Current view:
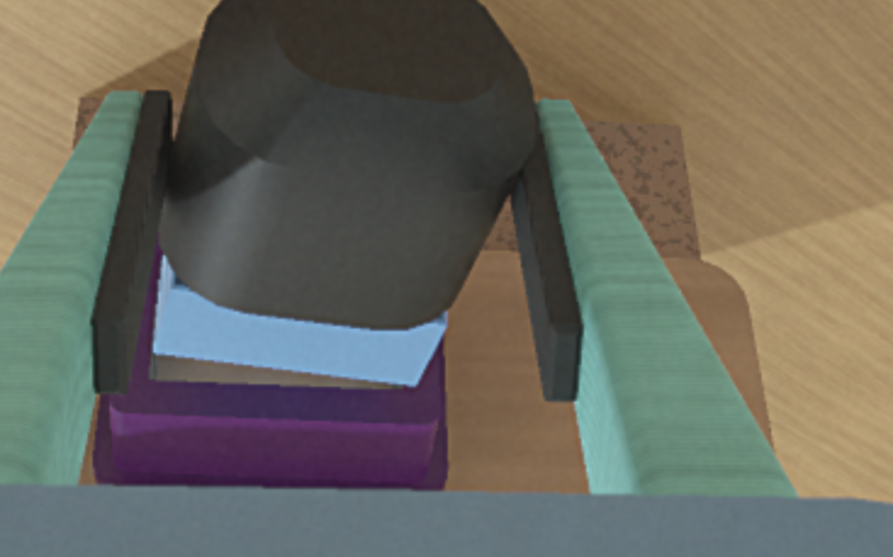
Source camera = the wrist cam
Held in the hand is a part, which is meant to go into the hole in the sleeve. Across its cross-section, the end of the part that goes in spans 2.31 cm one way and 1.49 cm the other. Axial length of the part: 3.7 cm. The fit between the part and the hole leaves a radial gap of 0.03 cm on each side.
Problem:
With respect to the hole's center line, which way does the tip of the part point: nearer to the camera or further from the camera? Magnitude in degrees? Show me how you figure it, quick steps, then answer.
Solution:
If it were straight, the part would be seen about 32° from end-on
It's seen about 34° from end-on
Its back end leans 34 - 32 = 2° further from the camera, so its tip points nearer to the camera
Answer: nearer, 2 degrees
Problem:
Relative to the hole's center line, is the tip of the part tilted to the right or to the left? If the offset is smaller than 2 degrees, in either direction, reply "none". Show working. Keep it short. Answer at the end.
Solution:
Tip at (288, 296)
30 mm back along its center line: (366, 88)
If it were straight, that would be at (303, 86)
The difference has a component of 63.1 px to the right
At about 12.98 px/mm, that's 63.1 / 12.98 = 4.9 mm
Its back end leans asin(4.9 / 30) = 9° that way, so its tip points to the left
Answer: left
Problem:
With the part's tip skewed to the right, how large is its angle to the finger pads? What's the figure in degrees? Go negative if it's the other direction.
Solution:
-12
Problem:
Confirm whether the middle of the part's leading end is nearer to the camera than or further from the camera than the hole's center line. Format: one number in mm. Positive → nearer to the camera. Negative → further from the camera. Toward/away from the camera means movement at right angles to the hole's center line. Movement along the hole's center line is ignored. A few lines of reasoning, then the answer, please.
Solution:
Tip at (288, 296), hole at (279, 311)
Gap along the axis ≈ 12.4 mm
Pushed straight in, it lands at (282, 367)
Its miss has a component of 55.2 px nearer to the camera
Scale that way ≈ 9.29 px/mm
Offset = 55.2 / 9.29 = 5.9 mm
Answer: +5.9
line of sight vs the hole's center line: 31 degrees
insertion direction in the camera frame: [-0.07, 0.70, 0.71]
